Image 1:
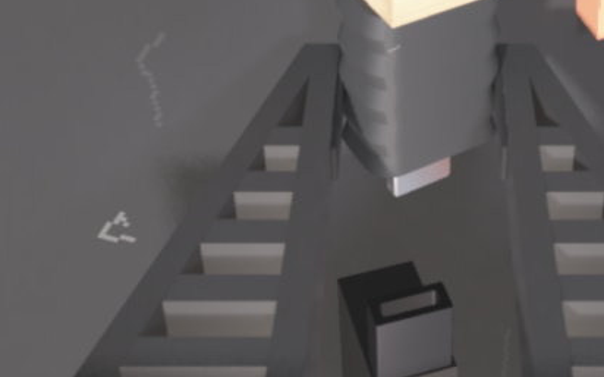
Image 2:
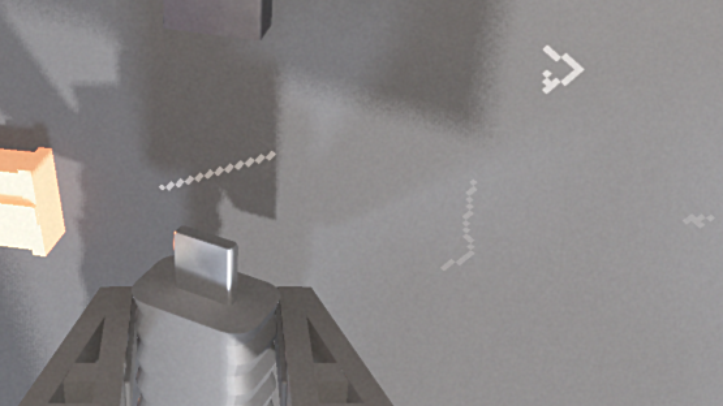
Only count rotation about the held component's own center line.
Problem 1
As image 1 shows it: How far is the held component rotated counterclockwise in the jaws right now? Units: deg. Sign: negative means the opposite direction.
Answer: 30
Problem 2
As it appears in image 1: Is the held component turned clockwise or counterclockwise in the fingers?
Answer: counterclockwise
